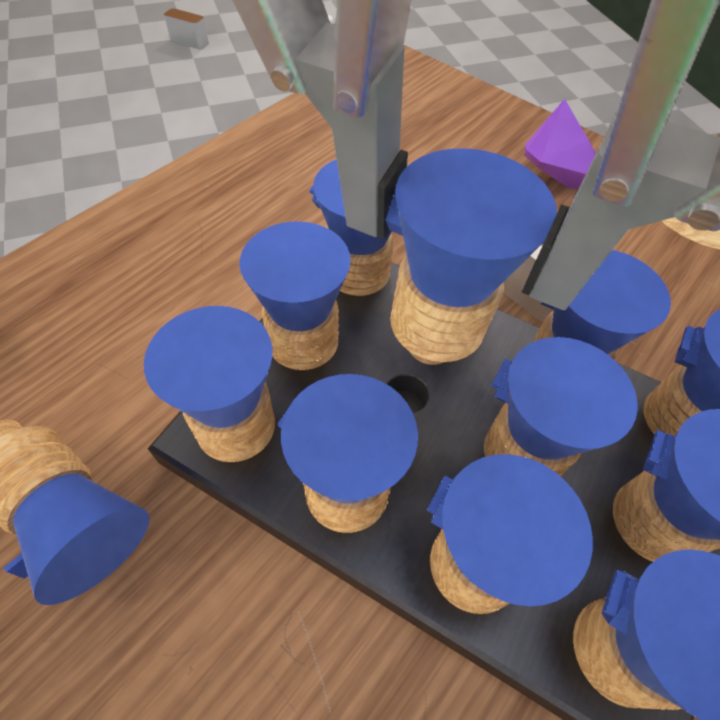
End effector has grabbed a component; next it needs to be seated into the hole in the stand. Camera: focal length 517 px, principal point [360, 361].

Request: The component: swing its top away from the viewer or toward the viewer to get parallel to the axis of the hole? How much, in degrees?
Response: away, 0.3°
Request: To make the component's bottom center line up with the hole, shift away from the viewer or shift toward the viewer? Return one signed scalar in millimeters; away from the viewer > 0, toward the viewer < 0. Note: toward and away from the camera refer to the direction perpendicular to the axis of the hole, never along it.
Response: 2.0
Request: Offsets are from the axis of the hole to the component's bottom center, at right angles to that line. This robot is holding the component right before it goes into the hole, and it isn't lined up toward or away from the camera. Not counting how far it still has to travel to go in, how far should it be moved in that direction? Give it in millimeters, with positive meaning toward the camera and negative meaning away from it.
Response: -2.0 mm
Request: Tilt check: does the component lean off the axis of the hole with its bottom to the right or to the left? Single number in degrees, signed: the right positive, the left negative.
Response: -1.5
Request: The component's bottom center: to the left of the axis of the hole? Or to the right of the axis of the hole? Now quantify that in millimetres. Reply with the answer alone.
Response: right, 4.2 mm
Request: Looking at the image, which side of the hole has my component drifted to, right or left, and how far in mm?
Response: Right, 4.2 mm
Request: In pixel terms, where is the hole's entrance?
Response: [406, 393]
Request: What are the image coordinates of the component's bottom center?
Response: [430, 345]
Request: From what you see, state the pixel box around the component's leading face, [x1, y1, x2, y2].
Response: [408, 327, 453, 364]
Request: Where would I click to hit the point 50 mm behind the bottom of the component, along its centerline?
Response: [464, 236]
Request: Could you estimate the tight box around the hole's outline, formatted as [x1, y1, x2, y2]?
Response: [385, 374, 428, 412]
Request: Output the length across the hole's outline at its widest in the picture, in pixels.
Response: 43 px
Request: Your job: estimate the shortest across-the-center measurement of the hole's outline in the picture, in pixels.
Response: 37 px
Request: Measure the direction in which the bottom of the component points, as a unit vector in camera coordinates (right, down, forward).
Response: [-0.06, 0.53, 0.84]
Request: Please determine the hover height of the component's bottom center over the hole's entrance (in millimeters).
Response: 38.5 mm
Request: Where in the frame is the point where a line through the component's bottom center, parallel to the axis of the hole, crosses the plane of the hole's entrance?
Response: [416, 399]
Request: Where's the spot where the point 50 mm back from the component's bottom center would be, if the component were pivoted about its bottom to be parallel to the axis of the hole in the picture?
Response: [459, 234]
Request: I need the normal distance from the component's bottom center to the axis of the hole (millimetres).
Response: 4.7 mm
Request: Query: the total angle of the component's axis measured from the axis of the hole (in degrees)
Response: 1.5°
